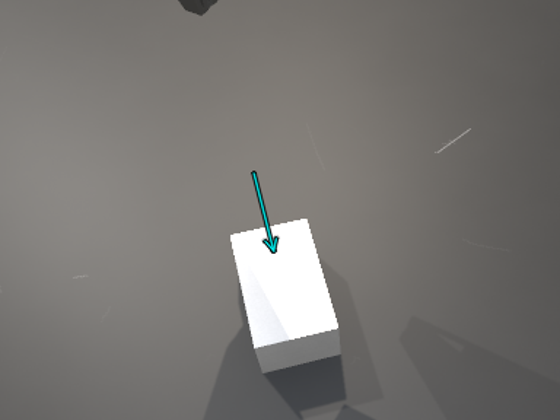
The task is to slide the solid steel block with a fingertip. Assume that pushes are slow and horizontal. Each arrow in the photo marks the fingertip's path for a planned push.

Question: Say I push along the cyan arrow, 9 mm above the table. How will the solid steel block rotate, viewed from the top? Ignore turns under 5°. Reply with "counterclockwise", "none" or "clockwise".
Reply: none

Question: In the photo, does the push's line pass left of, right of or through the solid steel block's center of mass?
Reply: Through it

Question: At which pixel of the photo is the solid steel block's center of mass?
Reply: (285, 294)

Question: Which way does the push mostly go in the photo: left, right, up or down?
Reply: down

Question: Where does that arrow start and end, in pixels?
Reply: From (253, 172) to (273, 250)
